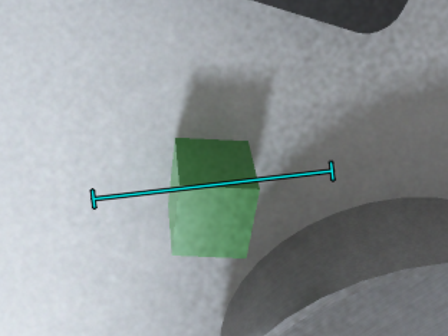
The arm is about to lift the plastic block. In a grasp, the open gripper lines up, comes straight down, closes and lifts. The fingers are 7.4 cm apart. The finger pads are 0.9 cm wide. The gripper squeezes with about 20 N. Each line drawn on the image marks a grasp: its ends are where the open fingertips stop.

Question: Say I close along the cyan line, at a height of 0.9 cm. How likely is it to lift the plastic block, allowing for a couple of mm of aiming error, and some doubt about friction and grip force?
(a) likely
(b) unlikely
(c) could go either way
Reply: a
